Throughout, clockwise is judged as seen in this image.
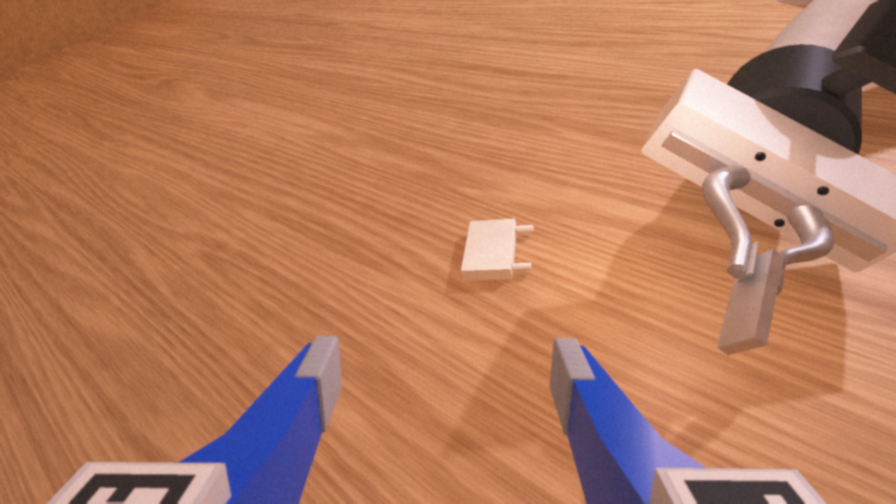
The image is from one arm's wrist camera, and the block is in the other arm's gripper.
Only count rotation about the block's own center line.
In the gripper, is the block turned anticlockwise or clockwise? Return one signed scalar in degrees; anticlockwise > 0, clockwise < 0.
-9
